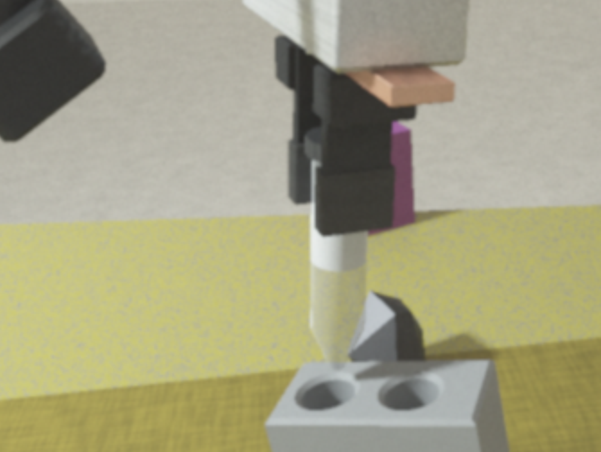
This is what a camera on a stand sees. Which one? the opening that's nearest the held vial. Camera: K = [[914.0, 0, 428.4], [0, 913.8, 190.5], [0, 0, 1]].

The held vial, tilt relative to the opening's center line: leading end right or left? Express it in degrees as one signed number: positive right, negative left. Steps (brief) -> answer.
Leading end at (336, 367)
50 mm back along its center line: (339, 248)
If it were straight, that would be at (309, 249)
The difference has a component of 29.5 px right
At about 2.79 px/mm, that's 29.5 / 2.79 = 10.6 mm
Its rear end leans asin(10.6 / 50) = 12° that way, so its leading end points left
Answer: -12

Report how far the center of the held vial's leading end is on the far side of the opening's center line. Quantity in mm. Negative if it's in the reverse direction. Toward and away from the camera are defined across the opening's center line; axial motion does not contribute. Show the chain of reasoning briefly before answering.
Leading end at (336, 367), opening at (327, 391)
Gap along the axis ≈ 6.9 mm
Pushed straight in, it lands at (340, 382)
Its miss has a component of 5.0 px away from the camera
Scale that way ≈ 1.39 px/mm
Offset = 5.0 / 1.39 = 3.6 mm
Answer: 3.6
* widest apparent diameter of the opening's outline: 56 px
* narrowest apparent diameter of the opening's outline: 29 px
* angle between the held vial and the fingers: 0°
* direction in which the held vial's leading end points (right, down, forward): [-0.06, 0.93, 0.37]
